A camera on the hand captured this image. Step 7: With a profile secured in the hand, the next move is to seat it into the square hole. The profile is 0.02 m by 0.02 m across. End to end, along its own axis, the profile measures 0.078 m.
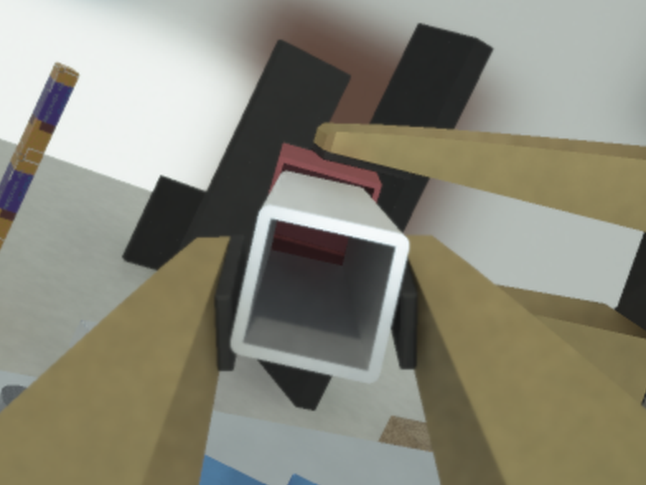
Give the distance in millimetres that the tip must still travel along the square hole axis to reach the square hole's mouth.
Hard to tell when looking along the axis: probably 0 to 18 mm. A look from the side would settle it.
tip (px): (314, 221)
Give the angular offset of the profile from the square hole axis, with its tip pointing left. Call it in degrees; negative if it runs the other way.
0
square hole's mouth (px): (316, 220)
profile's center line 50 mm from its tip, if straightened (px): (315, 294)
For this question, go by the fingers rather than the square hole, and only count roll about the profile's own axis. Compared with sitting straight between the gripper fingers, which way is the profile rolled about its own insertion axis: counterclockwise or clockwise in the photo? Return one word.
clockwise
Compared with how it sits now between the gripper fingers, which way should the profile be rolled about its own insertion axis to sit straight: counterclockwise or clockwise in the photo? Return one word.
counterclockwise
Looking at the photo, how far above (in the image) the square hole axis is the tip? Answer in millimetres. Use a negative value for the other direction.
+0.2
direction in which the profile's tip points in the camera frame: [0.01, -0.03, 1.00]
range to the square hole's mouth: 18.5 cm
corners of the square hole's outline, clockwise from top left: (283, 162), (374, 188), (348, 276), (258, 251)
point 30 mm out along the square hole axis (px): (316, 257)
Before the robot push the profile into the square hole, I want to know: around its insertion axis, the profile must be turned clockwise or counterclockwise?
Clockwise
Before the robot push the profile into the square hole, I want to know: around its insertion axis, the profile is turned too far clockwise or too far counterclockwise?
Too far counterclockwise
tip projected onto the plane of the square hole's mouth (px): (314, 219)
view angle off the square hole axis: 14°
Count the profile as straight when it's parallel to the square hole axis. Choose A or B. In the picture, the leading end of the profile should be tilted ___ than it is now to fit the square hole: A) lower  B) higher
B
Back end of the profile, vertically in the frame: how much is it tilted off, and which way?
7°, up
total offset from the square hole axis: 0.4 mm
